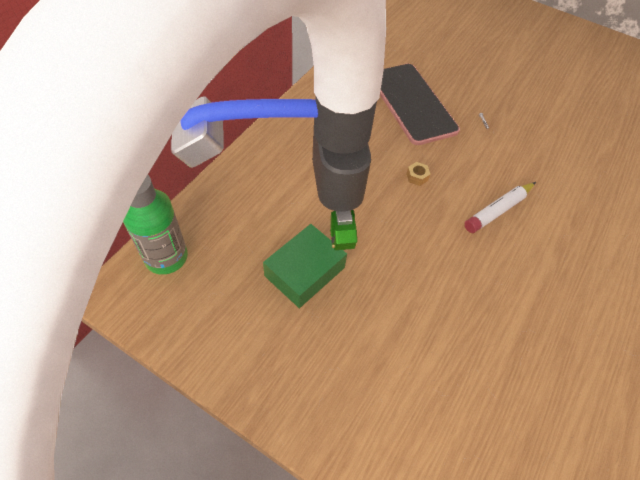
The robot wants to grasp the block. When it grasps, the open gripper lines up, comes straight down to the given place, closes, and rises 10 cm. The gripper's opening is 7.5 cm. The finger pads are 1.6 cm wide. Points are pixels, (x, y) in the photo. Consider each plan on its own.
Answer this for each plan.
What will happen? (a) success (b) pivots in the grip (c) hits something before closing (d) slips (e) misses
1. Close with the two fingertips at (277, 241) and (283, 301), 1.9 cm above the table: d
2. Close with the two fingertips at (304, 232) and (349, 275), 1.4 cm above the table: a
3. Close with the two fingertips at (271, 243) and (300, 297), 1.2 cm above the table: c
